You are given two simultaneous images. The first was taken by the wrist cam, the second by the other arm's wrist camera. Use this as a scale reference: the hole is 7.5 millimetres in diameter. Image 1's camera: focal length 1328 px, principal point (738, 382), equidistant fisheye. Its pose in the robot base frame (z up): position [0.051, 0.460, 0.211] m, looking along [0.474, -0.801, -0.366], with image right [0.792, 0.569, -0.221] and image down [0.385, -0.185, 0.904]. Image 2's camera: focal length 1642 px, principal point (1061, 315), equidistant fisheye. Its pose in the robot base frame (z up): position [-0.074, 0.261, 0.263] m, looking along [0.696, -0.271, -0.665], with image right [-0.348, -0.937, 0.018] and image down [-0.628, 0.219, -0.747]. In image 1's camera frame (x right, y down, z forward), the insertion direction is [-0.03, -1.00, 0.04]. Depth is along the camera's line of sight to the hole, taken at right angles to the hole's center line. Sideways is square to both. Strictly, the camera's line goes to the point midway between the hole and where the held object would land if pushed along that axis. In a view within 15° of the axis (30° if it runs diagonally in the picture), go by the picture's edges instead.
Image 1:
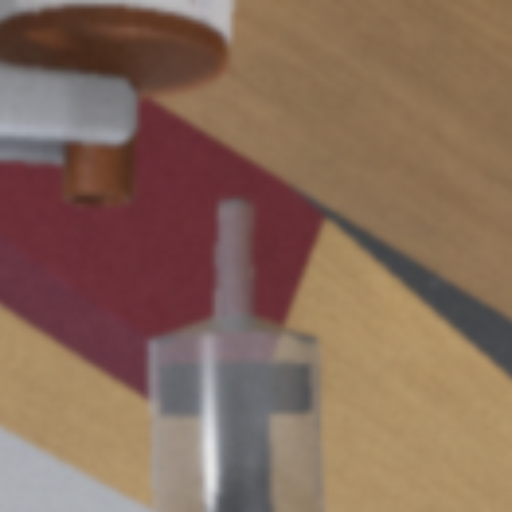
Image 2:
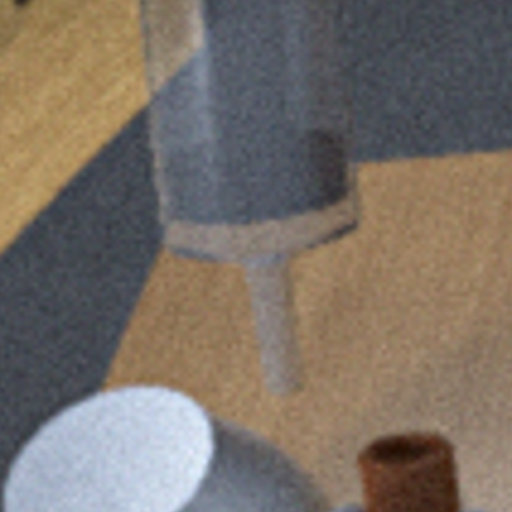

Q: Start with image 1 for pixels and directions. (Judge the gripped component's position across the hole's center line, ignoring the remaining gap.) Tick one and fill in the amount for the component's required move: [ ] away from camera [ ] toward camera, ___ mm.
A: Away from camera, 10.9 mm
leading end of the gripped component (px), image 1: (235, 203)
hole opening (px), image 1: (97, 199)
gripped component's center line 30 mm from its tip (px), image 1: (236, 435)
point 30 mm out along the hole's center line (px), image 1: (96, 421)
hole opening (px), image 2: (404, 448)
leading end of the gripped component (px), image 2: (285, 387)
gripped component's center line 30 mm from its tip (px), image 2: (252, 122)
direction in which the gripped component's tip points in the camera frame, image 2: [0.00, 0.95, 0.30]
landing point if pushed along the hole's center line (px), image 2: (288, 407)
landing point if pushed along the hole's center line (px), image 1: (236, 185)
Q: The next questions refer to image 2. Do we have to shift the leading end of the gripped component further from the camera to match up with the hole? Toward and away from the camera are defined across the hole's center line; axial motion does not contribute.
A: no
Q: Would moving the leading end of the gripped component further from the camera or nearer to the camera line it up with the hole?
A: nearer
